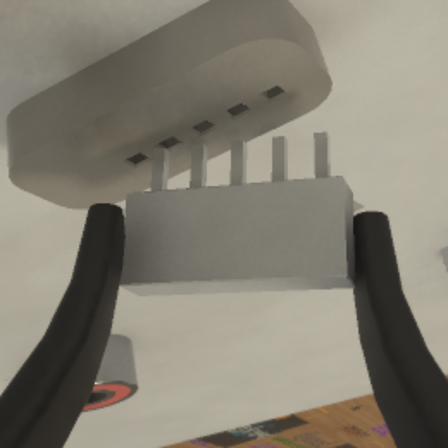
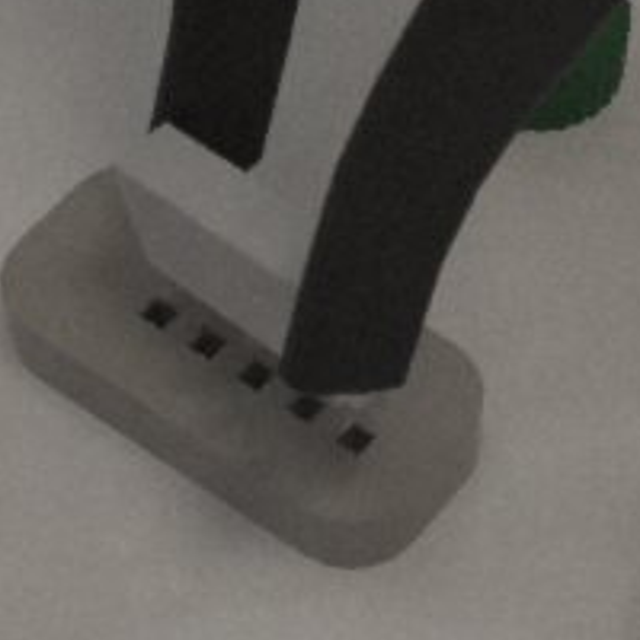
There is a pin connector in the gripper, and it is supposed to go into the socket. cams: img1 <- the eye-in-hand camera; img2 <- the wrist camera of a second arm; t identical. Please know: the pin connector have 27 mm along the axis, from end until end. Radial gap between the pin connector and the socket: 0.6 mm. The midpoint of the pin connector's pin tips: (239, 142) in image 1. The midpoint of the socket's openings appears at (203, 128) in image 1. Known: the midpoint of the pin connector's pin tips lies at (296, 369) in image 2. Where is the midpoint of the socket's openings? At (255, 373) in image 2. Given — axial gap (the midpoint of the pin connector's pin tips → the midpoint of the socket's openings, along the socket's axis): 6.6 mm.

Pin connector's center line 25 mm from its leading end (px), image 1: (235, 275)
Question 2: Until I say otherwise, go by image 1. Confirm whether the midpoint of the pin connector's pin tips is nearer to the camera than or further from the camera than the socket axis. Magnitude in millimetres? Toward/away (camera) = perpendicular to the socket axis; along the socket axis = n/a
Nearer, 3 mm
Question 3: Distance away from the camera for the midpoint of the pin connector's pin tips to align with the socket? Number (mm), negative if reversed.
3
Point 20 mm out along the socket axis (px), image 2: (247, 279)
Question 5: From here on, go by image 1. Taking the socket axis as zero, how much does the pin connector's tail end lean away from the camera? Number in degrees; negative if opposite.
6
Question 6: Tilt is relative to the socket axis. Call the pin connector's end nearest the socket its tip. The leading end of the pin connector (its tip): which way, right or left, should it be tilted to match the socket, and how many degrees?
Left, 15°
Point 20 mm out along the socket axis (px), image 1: (224, 220)
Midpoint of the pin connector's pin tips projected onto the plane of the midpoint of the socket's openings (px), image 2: (298, 398)
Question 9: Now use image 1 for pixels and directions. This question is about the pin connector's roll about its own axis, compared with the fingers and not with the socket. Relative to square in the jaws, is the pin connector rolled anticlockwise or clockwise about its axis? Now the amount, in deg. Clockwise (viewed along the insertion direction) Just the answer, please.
Anticlockwise, 18°
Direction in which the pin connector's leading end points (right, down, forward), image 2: [0.21, 0.63, 0.75]
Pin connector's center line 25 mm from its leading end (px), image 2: (244, 221)
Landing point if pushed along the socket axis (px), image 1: (231, 113)
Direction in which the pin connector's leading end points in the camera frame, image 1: [0.03, -0.88, 0.48]
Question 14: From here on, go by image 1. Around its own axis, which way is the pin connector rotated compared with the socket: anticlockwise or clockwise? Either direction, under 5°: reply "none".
Clockwise
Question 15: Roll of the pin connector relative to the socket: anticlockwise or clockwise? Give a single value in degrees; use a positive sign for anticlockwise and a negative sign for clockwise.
-11
